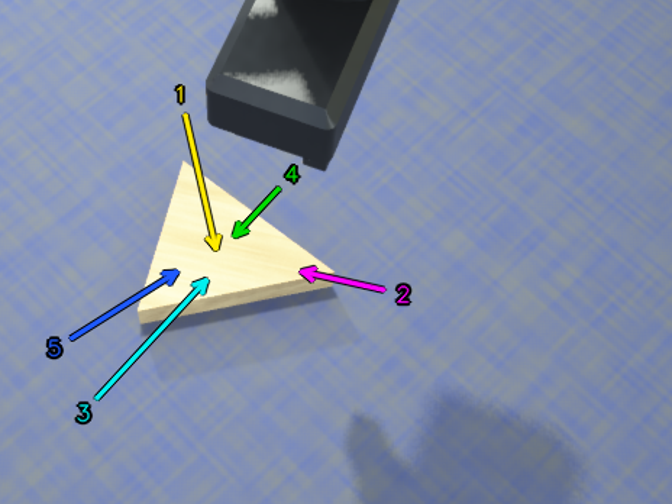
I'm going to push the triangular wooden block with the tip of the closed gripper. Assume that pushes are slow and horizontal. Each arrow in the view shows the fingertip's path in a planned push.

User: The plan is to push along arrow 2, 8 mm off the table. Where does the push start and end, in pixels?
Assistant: From (383, 289) to (302, 271)

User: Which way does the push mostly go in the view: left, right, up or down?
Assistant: left

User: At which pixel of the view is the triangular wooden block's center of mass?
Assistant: (218, 253)

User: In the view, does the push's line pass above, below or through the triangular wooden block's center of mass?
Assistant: Through it

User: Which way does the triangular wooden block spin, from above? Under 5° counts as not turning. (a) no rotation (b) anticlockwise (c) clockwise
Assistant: a
